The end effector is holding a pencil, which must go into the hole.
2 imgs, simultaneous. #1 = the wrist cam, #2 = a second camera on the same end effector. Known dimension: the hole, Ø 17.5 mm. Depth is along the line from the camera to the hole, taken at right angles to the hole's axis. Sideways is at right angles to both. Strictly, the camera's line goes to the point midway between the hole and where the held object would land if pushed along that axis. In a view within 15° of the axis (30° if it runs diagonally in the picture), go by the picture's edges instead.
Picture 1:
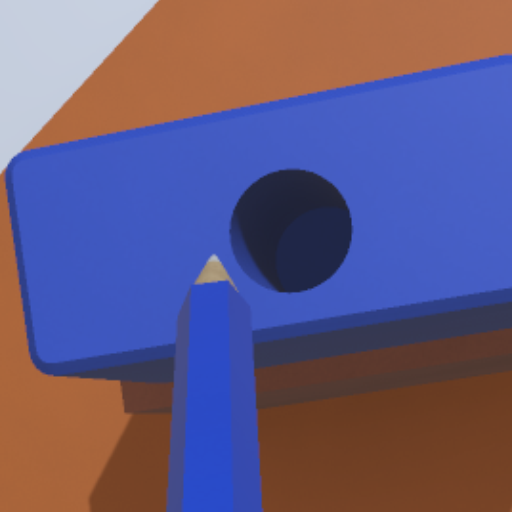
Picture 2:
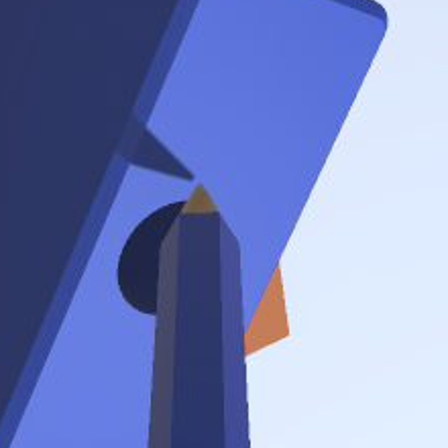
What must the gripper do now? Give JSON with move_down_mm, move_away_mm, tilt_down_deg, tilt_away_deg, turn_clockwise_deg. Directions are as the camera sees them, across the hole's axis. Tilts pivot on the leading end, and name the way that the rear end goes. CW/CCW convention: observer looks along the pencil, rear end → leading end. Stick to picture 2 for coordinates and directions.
{"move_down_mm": 9.5, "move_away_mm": 6.2, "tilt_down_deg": -17, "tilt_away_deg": 25, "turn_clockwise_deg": 0}
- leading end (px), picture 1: (213, 257)
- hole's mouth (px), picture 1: (290, 230)
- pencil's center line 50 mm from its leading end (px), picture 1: (213, 426)
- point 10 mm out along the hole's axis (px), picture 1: (278, 221)
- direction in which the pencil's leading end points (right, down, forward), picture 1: [0.00, -0.45, 0.89]
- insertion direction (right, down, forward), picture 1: [0.21, 0.02, 0.98]
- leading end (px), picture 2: (200, 187)
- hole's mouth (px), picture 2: (174, 259)
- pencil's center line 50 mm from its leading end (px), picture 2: (199, 366)
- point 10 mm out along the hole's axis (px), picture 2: (211, 293)
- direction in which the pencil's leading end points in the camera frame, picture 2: [0.00, -0.45, 0.89]
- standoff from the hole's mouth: 1.4 mm
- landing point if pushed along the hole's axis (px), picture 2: (195, 182)
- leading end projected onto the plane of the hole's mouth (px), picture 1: (216, 258)
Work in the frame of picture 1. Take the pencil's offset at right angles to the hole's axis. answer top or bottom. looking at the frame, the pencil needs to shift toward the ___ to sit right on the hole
top
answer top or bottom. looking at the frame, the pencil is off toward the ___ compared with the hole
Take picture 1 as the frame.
bottom
